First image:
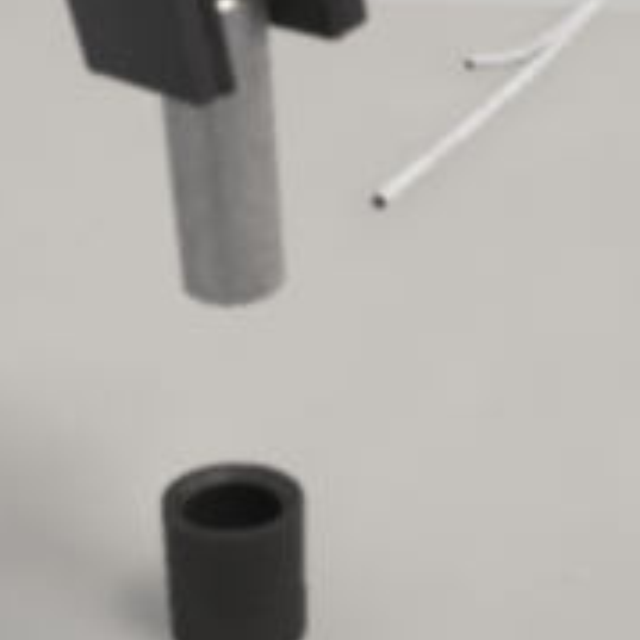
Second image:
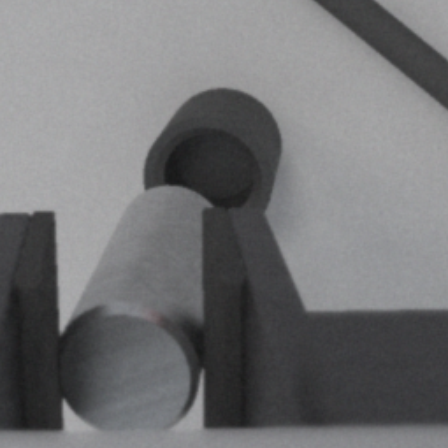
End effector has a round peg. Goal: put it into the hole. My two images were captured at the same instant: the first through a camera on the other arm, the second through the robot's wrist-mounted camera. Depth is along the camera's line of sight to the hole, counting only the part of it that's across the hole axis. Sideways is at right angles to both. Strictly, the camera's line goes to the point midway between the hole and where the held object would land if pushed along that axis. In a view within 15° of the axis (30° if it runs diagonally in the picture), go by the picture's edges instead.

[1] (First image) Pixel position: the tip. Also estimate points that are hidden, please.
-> (234,286)

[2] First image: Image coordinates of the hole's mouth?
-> (232,498)

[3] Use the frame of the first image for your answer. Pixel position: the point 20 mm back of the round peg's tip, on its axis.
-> (219,127)

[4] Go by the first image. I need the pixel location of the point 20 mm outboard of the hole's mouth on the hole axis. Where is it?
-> (225,366)

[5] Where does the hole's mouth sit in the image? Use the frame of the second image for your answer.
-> (206,180)

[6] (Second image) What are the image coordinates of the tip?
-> (171,234)

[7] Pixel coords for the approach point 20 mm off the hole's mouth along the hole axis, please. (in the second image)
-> (186,224)

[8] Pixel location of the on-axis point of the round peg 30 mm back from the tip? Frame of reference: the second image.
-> (134,347)

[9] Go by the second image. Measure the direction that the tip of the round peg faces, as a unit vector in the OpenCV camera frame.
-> [0.19, -0.21, 0.96]

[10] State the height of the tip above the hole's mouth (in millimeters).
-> 32.0 mm

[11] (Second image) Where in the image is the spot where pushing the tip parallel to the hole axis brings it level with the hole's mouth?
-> (207,162)

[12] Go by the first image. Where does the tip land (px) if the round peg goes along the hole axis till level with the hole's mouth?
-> (244,507)

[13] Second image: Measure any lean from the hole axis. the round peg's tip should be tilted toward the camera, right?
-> yes

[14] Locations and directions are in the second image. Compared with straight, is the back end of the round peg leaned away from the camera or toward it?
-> Toward the camera

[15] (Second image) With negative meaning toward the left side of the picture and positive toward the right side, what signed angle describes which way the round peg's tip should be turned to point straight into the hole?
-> +2.7°

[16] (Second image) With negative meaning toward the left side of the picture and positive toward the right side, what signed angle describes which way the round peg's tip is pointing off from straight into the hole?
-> -2.7°

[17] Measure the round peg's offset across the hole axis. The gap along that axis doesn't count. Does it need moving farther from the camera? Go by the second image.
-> Yes.

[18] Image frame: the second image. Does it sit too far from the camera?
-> No.

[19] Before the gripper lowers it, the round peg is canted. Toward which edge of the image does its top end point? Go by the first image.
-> Left

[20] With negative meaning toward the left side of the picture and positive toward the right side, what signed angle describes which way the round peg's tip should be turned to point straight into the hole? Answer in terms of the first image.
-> -2.4°
